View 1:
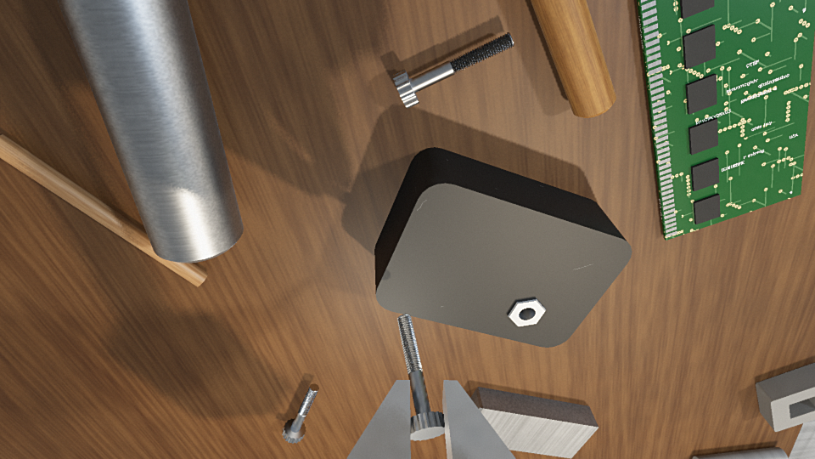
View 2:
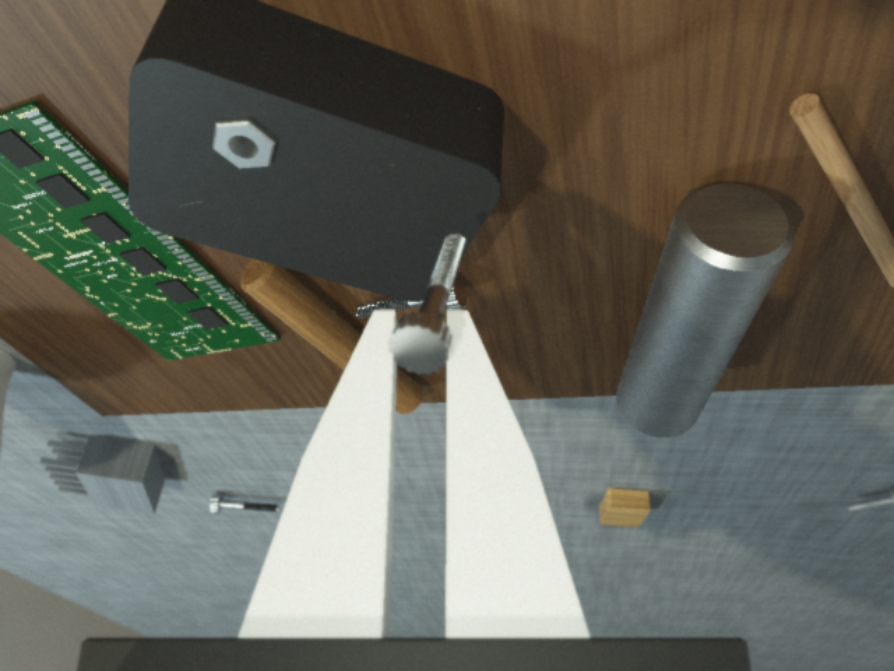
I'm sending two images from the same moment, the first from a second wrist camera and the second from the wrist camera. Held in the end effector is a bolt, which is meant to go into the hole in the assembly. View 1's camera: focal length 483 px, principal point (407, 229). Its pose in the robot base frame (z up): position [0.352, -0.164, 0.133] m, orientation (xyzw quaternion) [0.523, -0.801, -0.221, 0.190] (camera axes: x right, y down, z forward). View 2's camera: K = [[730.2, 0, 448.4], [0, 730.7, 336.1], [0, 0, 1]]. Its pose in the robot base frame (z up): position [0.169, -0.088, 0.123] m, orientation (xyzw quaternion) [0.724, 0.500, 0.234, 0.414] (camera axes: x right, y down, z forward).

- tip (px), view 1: (404, 317)
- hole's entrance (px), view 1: (527, 314)
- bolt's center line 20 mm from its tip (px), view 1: (418, 386)
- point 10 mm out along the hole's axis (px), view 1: (536, 337)
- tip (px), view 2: (455, 241)
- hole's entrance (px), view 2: (243, 147)
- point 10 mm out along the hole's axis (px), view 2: (230, 186)
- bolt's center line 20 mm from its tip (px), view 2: (433, 305)
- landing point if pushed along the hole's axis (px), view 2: (459, 200)
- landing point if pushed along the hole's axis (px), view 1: (401, 293)
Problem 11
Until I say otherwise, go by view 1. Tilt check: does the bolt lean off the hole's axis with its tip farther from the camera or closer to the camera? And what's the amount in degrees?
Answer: 18° closer
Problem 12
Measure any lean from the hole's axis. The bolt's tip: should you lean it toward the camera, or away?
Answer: away
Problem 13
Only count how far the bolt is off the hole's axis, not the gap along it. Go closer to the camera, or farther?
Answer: Farther.
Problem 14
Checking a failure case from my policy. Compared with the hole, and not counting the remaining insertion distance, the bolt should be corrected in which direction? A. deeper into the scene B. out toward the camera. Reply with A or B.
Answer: A
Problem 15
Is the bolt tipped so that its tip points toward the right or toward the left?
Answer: Its tip points toward the left.
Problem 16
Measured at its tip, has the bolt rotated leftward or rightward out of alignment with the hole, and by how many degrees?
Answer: Leftward, 2°
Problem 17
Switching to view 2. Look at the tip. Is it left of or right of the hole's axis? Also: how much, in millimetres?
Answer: 41.0 mm right
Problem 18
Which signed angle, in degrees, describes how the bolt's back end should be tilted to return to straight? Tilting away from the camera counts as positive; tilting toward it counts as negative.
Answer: +15°
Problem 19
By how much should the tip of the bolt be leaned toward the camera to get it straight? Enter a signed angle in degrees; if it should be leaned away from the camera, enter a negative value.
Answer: 15°
